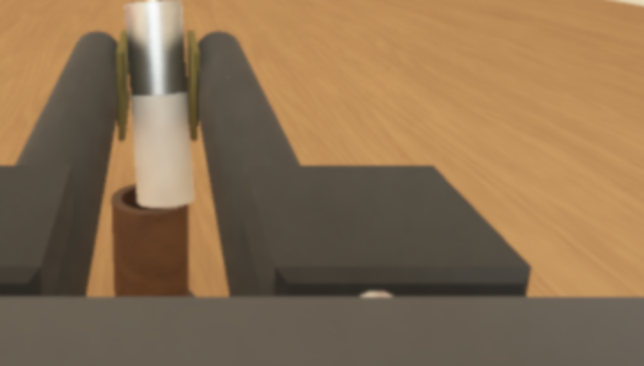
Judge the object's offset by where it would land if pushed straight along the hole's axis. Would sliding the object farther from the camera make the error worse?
No

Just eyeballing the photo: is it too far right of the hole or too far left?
It's too far right.

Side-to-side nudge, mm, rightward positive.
-4.4 mm

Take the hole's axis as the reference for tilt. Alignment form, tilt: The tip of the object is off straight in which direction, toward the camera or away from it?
The tip is off straight by 10° toward the camera.

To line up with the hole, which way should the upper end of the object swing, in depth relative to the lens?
Toward the lens

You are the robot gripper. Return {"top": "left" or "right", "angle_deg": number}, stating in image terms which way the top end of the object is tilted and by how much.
{"top": "left", "angle_deg": 3}

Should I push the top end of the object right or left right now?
Right
